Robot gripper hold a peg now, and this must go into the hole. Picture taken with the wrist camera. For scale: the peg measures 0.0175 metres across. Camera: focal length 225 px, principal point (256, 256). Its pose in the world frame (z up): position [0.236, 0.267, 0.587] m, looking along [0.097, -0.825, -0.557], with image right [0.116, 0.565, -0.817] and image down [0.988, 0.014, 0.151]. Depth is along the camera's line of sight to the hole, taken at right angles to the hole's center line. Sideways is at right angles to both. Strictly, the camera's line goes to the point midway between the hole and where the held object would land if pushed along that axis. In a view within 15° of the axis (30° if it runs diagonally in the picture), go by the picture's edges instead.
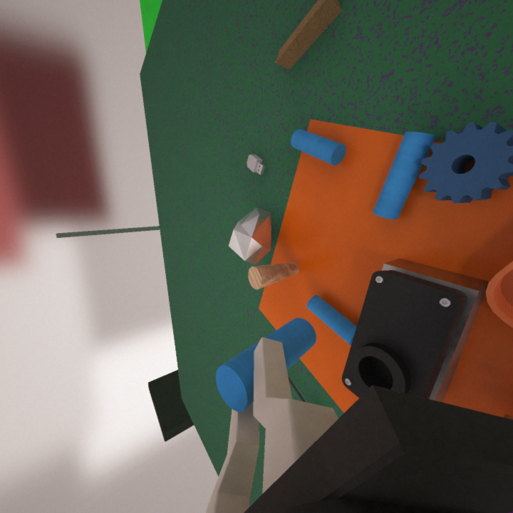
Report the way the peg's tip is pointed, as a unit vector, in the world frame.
[0.02, -0.25, -0.97]
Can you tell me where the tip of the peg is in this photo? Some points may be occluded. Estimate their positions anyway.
(301, 333)
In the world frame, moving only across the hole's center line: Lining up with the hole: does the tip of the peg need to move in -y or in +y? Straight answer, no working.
+y
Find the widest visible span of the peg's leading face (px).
33 px
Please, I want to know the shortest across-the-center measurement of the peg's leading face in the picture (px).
24 px
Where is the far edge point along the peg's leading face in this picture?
(291, 339)
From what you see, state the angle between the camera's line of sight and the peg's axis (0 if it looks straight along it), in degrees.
39.0°
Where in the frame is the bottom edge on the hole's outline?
(385, 392)
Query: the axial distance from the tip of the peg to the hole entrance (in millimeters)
44.5 mm
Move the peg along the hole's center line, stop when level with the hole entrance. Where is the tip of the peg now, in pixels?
(346, 320)
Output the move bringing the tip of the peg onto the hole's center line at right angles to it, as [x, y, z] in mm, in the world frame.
[27.7, 19.5, 3.8]
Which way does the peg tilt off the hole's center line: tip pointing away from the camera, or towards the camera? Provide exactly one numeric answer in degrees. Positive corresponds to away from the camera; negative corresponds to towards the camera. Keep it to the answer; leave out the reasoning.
4.9
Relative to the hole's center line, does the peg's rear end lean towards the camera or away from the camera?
towards
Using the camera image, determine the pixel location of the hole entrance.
(374, 374)
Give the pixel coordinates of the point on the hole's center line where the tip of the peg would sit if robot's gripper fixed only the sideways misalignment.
(330, 401)
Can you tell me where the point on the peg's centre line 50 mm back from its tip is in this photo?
(238, 382)
